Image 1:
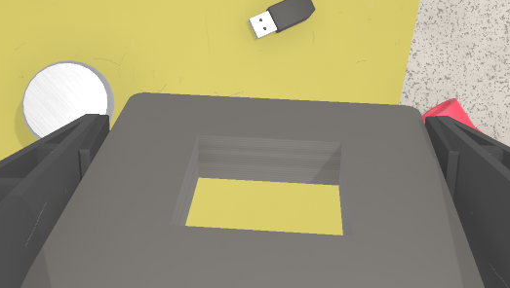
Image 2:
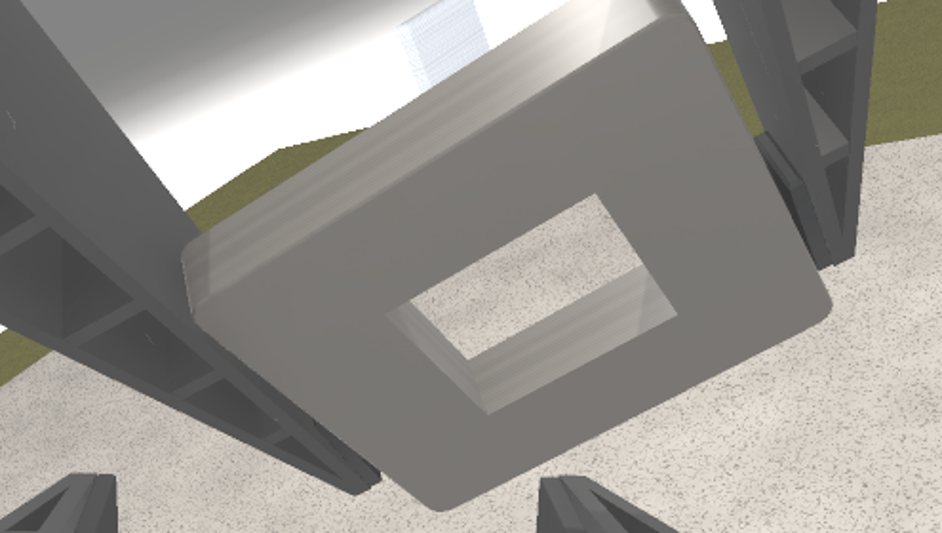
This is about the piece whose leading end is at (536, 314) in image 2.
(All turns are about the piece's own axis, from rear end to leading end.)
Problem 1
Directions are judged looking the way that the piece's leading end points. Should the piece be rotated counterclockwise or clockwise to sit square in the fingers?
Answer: Counterclockwise
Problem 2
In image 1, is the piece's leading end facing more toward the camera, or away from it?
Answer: Away
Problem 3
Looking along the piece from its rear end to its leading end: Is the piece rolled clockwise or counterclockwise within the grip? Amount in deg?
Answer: Clockwise, 4°
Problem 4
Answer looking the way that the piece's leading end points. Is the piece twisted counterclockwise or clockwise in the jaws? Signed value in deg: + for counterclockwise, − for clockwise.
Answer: -4
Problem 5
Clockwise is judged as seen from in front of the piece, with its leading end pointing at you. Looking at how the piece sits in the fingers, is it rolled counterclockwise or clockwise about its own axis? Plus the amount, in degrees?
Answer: Counterclockwise, 4°
